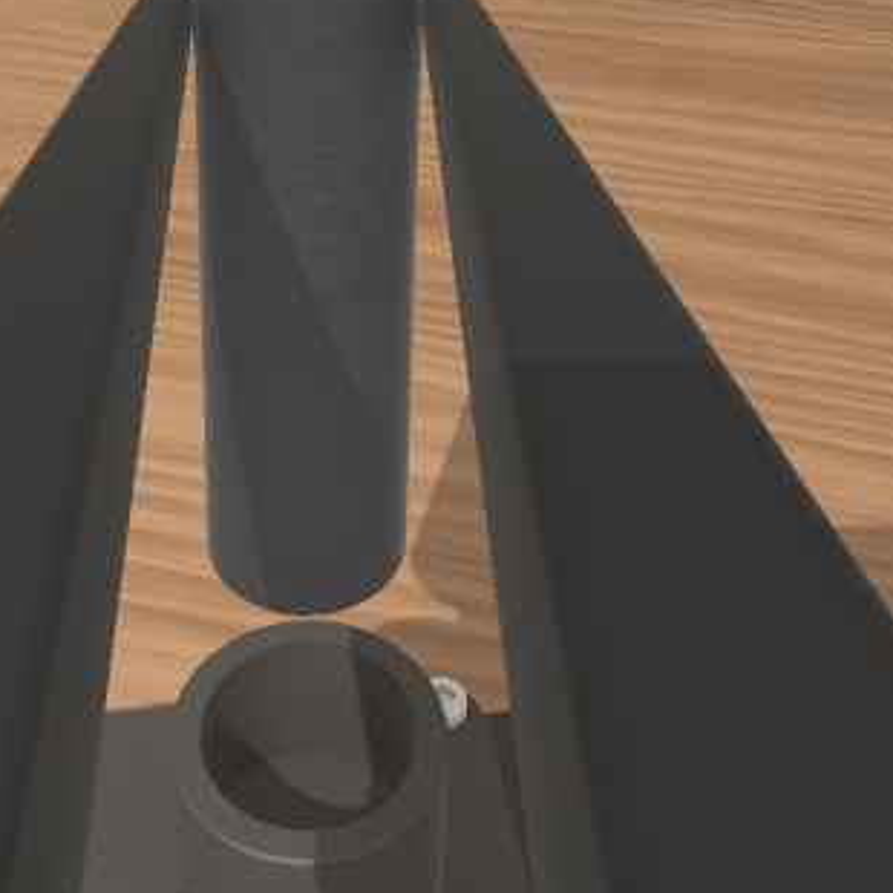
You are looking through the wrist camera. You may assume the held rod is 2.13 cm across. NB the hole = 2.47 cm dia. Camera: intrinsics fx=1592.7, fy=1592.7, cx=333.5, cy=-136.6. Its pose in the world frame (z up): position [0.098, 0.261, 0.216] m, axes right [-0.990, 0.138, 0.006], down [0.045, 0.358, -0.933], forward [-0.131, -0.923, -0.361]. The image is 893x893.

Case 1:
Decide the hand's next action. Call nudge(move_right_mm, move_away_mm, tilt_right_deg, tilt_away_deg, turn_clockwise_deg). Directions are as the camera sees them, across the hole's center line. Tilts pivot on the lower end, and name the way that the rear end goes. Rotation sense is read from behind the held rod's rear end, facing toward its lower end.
nudge(0.2, 0.3, 0, 0, 0)

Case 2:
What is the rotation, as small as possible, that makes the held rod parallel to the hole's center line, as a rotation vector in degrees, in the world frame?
[0, 0, 0]

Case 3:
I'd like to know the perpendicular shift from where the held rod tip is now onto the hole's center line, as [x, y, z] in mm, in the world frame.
[-0.2, -0.2, 0.0]

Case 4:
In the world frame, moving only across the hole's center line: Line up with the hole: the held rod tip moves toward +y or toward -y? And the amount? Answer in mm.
0.2 mm -y

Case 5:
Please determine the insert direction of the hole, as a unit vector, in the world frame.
[0.00, 0.00, -1.00]

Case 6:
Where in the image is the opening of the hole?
(308, 729)

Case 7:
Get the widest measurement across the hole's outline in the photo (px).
217

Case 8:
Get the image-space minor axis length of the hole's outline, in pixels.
188

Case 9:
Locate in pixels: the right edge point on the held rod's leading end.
(387, 550)

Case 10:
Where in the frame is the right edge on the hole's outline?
(417, 728)

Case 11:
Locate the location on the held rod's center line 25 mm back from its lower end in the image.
(307, 359)

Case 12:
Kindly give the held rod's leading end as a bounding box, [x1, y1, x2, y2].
[226, 492, 387, 615]

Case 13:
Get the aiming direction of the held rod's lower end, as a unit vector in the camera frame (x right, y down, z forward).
[-0.01, 0.93, 0.36]

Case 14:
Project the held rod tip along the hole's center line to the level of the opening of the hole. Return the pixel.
(307, 732)

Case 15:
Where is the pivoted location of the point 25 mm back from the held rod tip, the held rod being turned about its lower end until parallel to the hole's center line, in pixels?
(306, 359)
